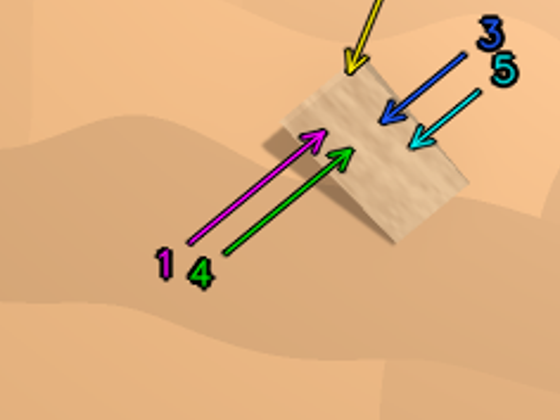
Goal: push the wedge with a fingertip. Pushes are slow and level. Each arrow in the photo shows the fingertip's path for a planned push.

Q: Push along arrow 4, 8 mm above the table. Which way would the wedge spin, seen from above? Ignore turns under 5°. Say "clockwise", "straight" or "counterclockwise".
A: straight
